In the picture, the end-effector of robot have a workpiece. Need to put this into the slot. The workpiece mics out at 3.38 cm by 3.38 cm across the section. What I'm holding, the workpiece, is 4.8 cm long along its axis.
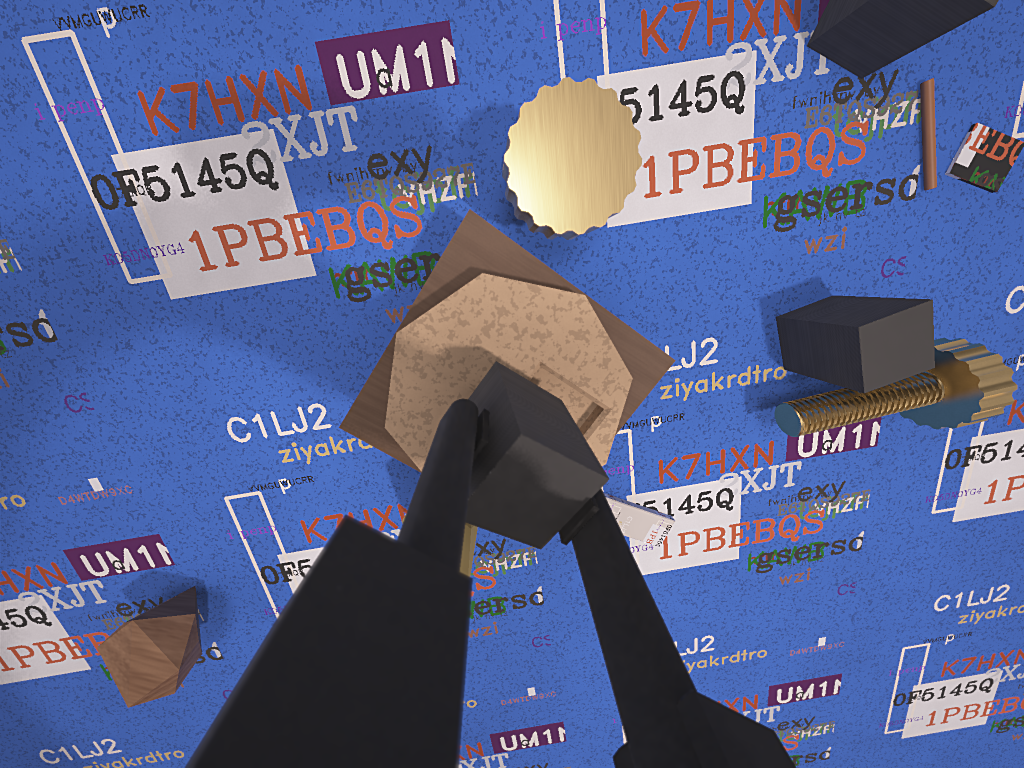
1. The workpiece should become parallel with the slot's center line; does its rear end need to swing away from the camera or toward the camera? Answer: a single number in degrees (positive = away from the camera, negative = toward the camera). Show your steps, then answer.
If it were straight, the workpiece would be seen about 21° from end-on
It's seen about 34° from end-on
Its rear end leans 34 - 21 = 13° away from the camera, so its leading end points toward the camera
So: -13
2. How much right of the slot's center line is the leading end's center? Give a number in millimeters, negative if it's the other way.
-16.9
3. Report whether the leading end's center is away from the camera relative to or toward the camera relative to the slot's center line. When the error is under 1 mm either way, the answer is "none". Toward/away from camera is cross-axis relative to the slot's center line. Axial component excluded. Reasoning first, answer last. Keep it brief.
Leading end at [505, 412], slot at [550, 421]
Gap along the axis ≈ 9.1 mm
Pushed straight in, it lands at [504, 404]
Its miss has a component of 29.4 px toward the camera
Scale that way ≈ 2.11 px/mm
Offset = 29.4 / 2.11 = 13.9 mm
So: toward
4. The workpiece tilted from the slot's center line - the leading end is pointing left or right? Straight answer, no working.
left
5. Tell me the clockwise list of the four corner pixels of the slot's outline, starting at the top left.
[540, 367], [605, 410], [558, 470], [494, 432]
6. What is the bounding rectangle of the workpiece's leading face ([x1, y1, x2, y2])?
[448, 360, 561, 456]
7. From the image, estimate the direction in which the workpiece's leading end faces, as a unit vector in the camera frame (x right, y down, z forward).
[-0.16, -0.46, 0.87]
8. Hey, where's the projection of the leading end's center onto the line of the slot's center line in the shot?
[553, 429]
